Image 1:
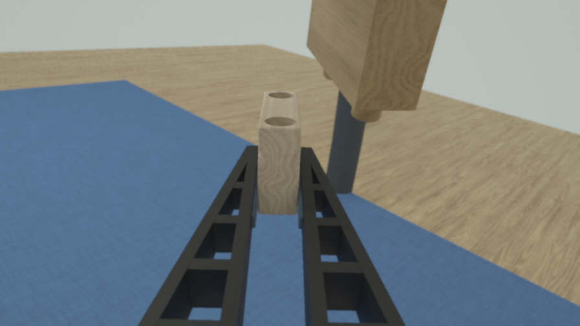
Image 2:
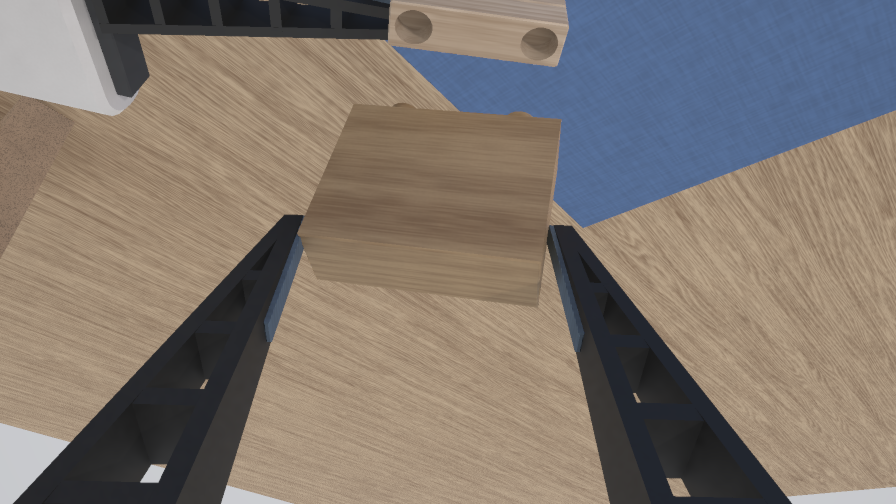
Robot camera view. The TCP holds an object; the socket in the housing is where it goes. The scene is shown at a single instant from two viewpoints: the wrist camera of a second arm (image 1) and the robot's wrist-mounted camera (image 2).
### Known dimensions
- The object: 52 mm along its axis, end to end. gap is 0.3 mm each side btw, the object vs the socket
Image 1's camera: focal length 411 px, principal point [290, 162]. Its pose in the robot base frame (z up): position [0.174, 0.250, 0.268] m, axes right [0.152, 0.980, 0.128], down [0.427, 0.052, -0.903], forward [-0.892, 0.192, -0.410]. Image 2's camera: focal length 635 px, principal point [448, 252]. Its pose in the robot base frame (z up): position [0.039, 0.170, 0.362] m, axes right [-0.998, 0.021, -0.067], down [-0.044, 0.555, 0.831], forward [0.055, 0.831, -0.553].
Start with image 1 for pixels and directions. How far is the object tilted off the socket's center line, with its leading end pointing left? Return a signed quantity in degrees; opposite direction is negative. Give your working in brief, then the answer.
Leading end at [348, 94]
20 mm back along its center line: [360, 34]
If it were straight, that would be at [354, 31]
The difference has a component of 4.8 px right
At about 3.26 px/mm, that's 4.8 / 3.26 = 1.5 mm
Its back end leans asin(1.5 / 20) = 4° that way, so its leading end points left
Answer: 4
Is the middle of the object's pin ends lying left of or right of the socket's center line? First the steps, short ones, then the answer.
Leading end at [348, 94], socket at [280, 106]
Gap along the axis ≈ 5.0 mm
Pushed straight in, it lands at [347, 109]
Its miss has a component of 66.5 px right
Scale that way ≈ 2.99 px/mm
Offset = 66.5 / 2.99 = 22.2 mm
Answer: right
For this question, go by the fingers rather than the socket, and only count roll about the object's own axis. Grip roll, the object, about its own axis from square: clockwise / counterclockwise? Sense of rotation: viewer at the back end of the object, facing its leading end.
counterclockwise
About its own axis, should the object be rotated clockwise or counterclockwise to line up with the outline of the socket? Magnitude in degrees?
12° clockwise
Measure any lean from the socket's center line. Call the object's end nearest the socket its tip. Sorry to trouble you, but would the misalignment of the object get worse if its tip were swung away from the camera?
Yes
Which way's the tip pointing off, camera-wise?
Away from the camera.
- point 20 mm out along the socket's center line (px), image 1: [282, 45]
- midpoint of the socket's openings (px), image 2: [476, 36]
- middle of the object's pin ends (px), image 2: [462, 118]
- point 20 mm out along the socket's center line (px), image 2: [476, 85]
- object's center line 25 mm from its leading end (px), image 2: [443, 184]
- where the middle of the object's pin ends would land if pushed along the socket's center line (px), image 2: [462, 106]
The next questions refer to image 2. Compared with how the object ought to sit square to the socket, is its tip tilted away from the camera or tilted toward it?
Toward it
